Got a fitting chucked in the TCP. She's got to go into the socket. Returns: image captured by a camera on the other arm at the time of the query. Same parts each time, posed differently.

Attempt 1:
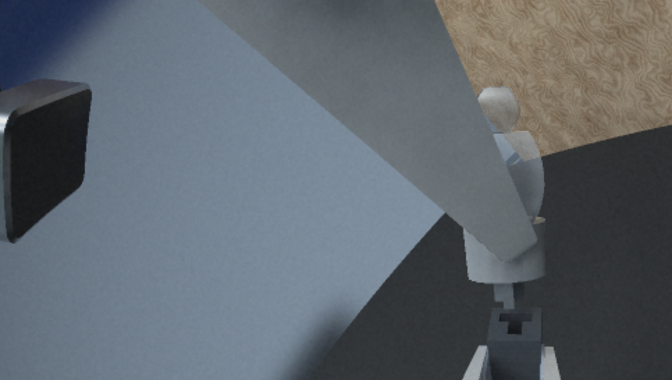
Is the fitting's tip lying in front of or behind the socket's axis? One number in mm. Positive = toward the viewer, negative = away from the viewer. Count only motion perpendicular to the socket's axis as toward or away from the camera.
-0.9
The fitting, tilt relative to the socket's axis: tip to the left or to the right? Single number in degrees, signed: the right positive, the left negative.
0.9
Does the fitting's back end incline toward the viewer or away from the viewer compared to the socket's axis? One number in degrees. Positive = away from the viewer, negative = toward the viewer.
11.8
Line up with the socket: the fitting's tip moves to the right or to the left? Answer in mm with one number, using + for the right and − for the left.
1.2

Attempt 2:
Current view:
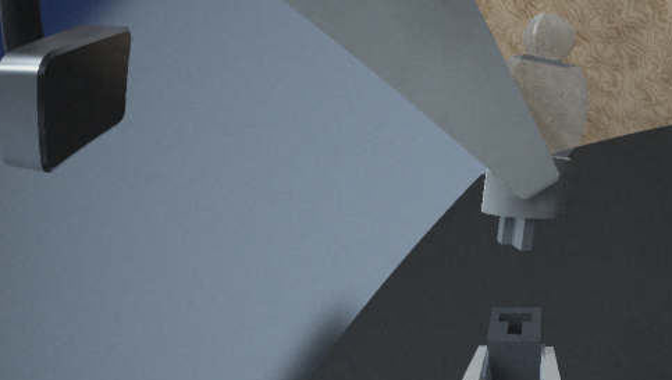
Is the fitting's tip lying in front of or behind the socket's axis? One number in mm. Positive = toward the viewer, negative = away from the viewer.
0.2
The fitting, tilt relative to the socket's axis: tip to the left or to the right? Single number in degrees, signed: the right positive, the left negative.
-9.4
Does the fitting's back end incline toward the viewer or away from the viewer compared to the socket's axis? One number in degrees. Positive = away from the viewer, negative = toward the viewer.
14.1
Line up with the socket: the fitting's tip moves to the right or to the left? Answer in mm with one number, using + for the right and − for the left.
-2.0

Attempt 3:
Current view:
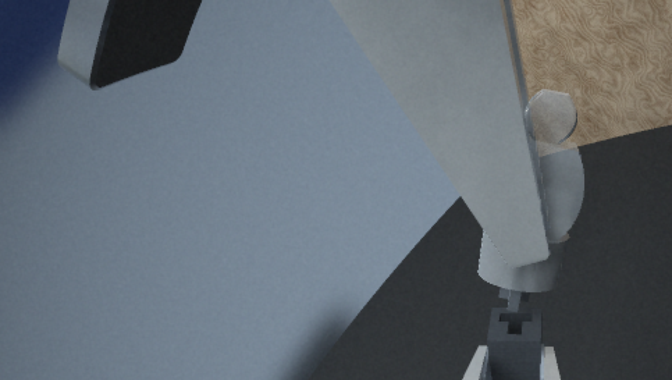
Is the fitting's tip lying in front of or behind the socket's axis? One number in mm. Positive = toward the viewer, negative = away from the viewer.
-0.3
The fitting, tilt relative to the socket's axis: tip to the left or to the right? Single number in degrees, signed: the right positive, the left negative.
-11.1
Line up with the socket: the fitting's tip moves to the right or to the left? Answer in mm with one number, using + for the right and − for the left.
0.3

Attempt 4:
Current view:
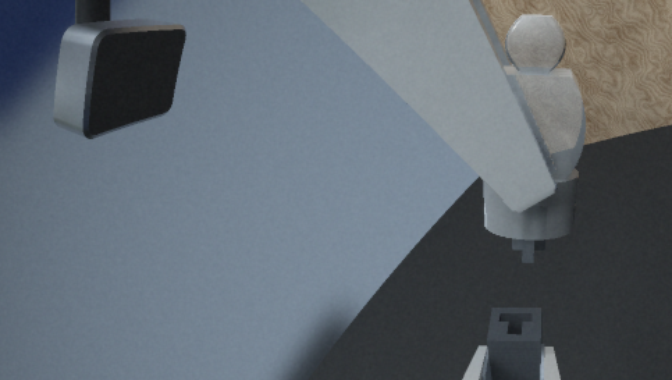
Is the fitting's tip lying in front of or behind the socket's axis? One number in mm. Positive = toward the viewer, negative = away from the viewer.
0.8
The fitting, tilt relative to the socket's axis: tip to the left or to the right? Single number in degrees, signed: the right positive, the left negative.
-2.1
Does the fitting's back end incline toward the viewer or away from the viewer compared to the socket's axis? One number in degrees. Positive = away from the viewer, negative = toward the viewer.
-6.9
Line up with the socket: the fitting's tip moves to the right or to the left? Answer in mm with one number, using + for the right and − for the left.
-4.3

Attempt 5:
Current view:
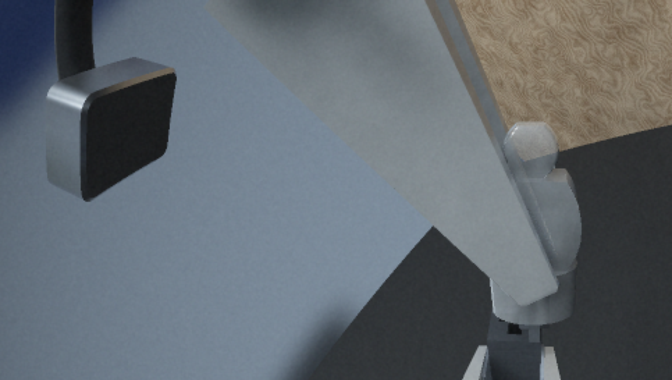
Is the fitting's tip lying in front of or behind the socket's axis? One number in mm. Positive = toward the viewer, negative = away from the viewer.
5.6
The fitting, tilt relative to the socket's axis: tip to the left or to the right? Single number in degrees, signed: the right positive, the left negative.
0.1
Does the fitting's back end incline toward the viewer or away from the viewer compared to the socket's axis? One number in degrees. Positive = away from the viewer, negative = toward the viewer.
-3.5
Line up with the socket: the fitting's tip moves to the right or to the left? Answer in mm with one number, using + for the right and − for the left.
-5.3
